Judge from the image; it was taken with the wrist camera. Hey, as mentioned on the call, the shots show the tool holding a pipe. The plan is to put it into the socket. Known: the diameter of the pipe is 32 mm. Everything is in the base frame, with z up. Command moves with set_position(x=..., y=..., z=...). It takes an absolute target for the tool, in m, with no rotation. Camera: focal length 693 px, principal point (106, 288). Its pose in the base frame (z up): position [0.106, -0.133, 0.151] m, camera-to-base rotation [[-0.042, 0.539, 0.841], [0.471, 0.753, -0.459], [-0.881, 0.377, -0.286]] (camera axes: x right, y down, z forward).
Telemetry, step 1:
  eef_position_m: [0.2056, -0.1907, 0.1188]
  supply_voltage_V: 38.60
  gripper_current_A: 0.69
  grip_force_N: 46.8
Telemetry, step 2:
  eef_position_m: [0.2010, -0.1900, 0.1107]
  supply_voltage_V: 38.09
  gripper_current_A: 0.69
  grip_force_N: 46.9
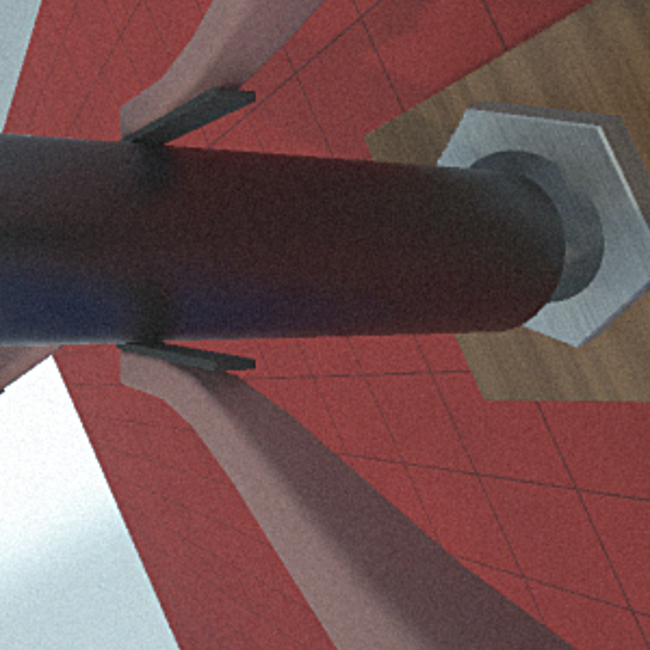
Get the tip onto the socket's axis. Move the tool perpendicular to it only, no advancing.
set_position(x=0.1990, y=-0.1907, z=0.1107)
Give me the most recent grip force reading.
46.9 N
